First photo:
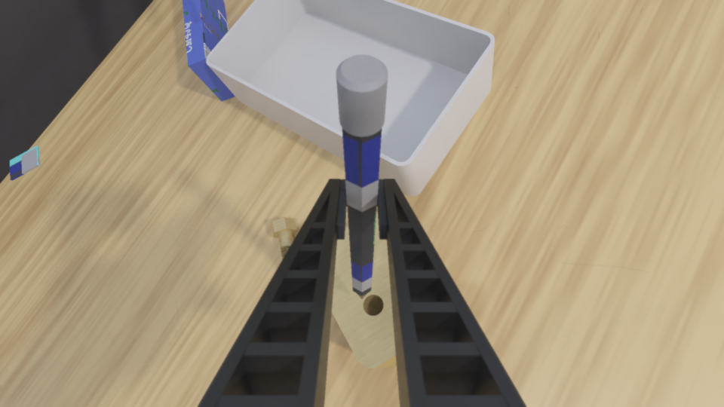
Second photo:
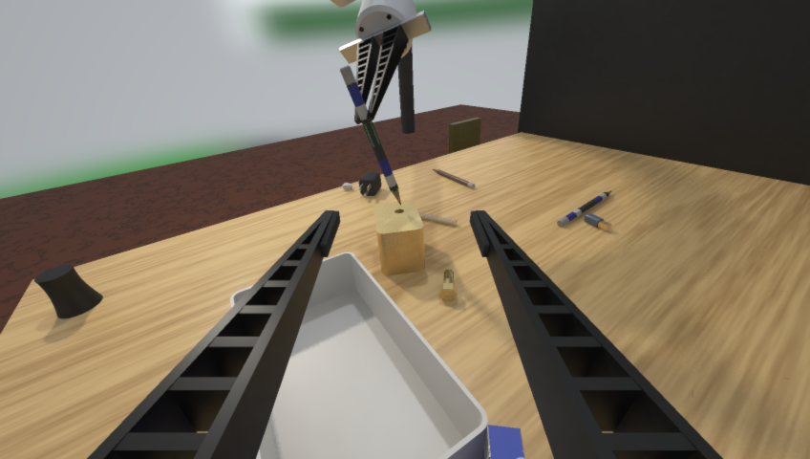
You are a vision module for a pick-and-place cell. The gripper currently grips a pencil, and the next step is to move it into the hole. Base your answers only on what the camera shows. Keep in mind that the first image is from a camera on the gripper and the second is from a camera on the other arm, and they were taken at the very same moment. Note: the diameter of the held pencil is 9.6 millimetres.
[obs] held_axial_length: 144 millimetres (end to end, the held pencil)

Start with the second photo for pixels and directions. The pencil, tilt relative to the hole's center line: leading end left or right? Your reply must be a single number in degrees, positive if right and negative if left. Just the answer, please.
+15.9

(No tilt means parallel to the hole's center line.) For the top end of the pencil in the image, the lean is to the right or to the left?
left

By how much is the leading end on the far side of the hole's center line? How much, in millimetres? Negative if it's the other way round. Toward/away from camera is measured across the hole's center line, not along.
-3.6

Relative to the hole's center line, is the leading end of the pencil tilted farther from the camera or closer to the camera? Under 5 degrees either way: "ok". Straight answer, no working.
ok

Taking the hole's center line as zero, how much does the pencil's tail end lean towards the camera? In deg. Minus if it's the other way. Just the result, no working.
+1.5

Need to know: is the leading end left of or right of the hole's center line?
Right
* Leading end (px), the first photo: (361, 298)
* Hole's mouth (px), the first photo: (373, 305)
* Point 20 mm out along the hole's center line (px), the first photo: (364, 299)
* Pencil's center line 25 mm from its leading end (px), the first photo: (361, 281)
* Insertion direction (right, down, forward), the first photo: [0.24, 0.36, 0.90]
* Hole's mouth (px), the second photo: (399, 211)
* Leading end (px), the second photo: (400, 204)
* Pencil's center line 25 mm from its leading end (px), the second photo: (392, 185)
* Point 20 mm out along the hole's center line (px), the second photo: (398, 195)
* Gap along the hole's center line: 9.8 mm
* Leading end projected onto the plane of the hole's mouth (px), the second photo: (401, 212)
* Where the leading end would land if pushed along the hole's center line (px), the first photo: (366, 300)
